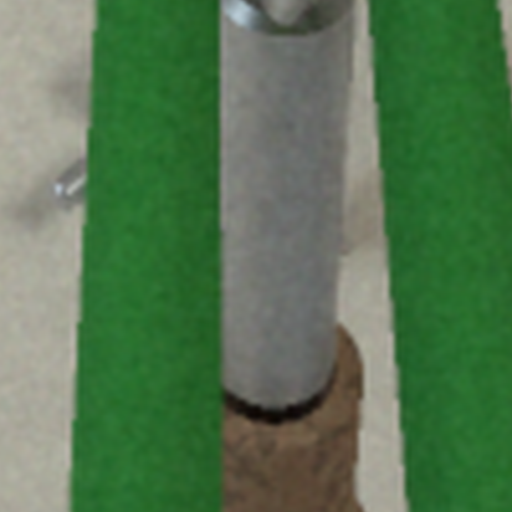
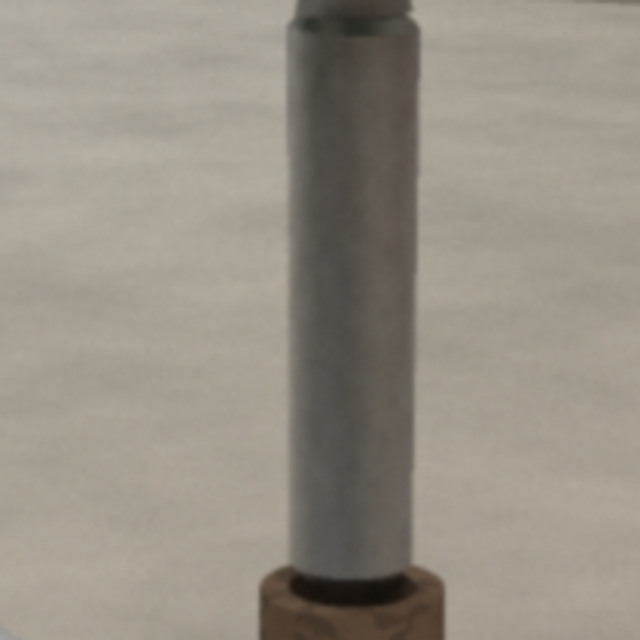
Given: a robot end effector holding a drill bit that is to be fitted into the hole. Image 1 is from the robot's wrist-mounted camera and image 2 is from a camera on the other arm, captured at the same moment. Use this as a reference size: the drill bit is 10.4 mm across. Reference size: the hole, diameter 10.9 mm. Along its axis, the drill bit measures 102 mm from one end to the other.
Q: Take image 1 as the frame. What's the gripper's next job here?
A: It's lined up and straight, so slide it straight in.

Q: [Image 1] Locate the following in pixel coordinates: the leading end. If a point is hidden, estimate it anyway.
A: (272, 363)

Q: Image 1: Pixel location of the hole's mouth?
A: (272, 370)

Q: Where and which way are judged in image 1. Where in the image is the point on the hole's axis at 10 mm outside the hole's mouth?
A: (274, 298)

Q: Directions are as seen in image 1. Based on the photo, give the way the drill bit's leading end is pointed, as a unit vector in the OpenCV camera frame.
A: [0.00, 0.75, 0.67]

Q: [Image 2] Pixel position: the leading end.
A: (350, 571)

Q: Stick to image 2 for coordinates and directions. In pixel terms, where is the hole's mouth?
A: (352, 586)

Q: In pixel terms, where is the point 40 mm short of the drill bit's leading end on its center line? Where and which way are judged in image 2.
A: (353, 89)

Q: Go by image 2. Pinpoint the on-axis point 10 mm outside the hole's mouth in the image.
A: (353, 472)

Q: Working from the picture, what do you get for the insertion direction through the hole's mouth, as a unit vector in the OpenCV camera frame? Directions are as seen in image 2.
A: [-0.03, 0.92, 0.40]

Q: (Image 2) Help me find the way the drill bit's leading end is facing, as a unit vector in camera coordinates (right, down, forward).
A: [-0.03, 0.92, 0.39]

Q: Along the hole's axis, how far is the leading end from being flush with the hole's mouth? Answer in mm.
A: 1.4 mm

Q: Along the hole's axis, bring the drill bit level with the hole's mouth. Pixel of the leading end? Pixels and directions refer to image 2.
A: (350, 586)

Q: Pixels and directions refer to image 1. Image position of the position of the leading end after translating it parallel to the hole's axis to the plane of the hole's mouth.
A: (272, 373)

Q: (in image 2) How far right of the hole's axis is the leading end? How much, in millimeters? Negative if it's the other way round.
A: -0.2

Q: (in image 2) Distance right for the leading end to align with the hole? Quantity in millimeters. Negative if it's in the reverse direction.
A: +0.2
